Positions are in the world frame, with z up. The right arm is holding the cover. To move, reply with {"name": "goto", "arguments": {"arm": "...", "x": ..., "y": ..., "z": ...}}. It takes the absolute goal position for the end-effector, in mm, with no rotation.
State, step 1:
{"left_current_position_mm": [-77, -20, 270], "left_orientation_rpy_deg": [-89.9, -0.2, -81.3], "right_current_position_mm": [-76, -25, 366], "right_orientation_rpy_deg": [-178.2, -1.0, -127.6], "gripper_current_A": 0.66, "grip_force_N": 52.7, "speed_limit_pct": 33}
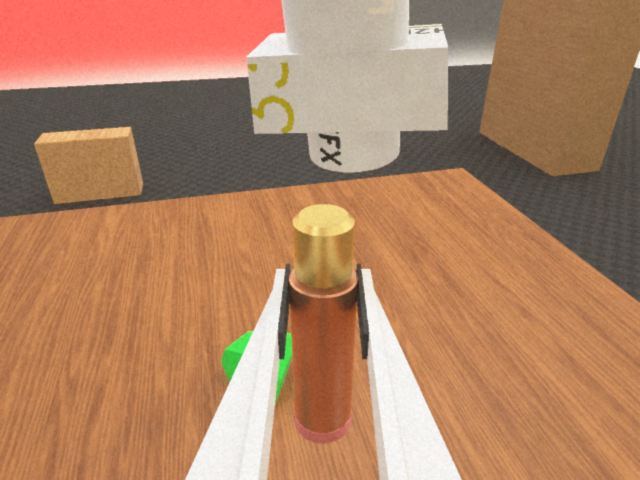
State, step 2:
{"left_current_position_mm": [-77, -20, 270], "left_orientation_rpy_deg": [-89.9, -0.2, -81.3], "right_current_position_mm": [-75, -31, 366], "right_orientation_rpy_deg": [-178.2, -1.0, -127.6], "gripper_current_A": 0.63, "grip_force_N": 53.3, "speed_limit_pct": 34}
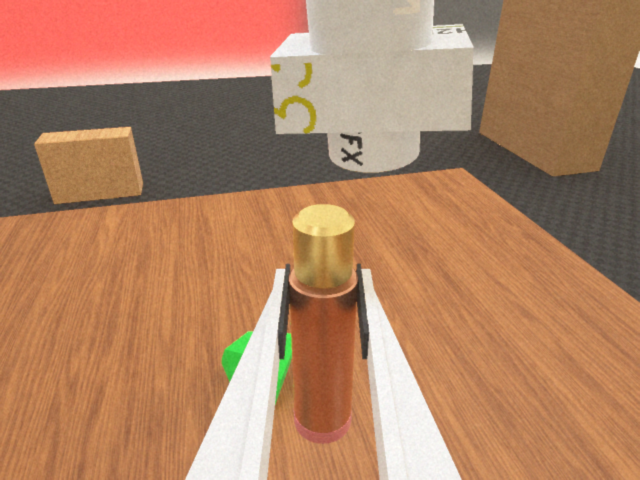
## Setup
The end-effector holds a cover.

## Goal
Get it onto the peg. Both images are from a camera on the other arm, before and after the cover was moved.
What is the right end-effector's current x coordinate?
-75 mm
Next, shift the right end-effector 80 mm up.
{"name": "goto", "arguments": {"arm": "right", "x": -75, "y": -31, "z": 446}}
